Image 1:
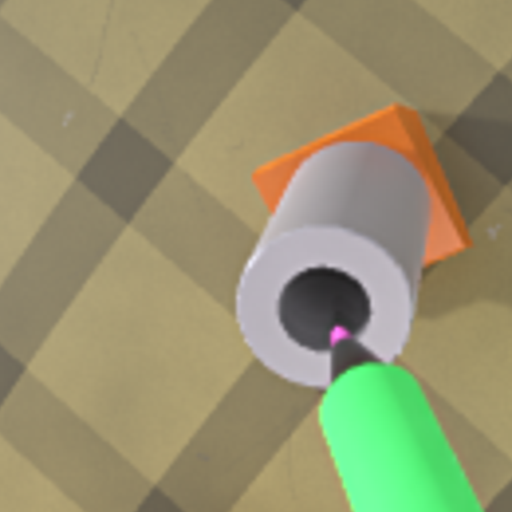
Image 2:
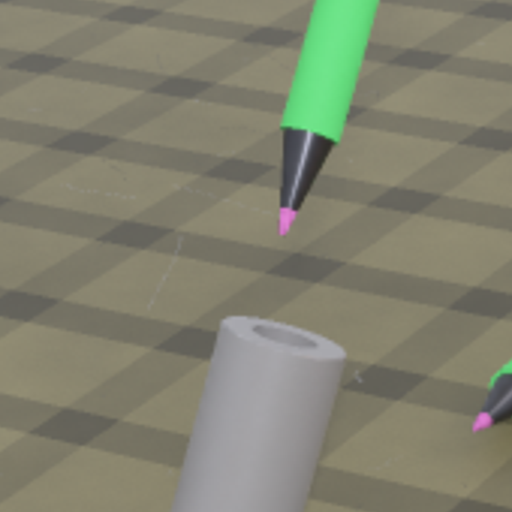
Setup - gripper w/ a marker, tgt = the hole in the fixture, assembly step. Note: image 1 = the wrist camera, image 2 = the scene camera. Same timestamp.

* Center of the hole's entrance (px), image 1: x=324, y=310
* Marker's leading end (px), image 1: x=338, y=330
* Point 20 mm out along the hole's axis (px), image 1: x=305, y=368
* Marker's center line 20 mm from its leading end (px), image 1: x=371, y=406
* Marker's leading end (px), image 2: x=281, y=234
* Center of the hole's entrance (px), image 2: x=284, y=337
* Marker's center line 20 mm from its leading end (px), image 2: x=308, y=139
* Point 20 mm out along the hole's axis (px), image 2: x=311, y=241
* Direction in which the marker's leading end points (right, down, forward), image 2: [-0.26, 0.96, -0.09]
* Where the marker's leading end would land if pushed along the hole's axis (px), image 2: x=256, y=325
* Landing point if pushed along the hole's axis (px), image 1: x=354, y=277
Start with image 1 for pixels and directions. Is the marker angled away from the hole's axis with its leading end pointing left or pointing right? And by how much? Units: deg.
Left, 18 deg
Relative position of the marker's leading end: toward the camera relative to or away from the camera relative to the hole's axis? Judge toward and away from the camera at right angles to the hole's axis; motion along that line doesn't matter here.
Toward
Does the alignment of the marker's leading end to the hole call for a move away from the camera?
Yes
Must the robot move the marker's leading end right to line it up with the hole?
No
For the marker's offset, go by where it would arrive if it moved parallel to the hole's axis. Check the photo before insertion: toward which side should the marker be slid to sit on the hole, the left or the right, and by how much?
The left, 2.7 mm
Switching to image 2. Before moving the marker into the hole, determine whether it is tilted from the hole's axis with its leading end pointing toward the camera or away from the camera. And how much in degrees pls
Toward, 18 deg
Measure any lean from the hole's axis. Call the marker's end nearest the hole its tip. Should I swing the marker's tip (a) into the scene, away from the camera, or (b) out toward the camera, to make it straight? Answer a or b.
a
